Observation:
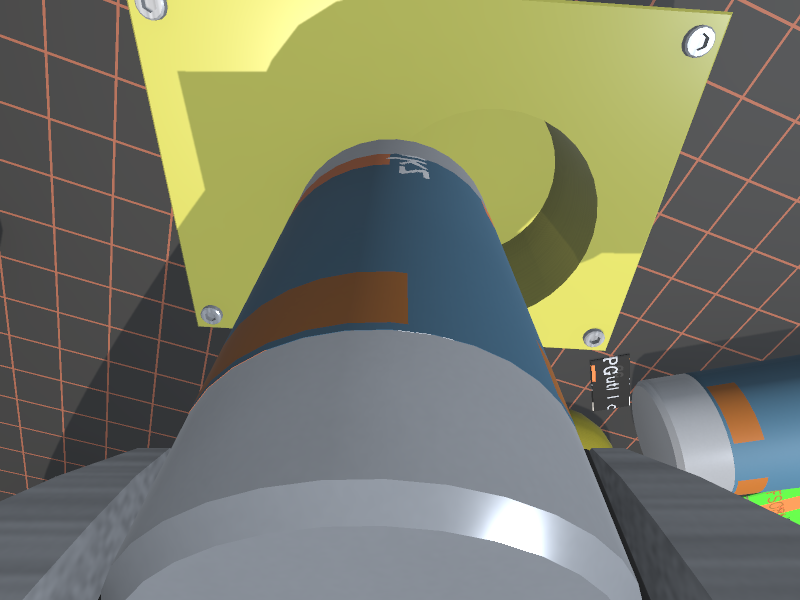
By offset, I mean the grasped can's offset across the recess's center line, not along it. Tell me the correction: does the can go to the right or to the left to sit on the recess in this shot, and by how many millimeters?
To the right, 23 millimeters
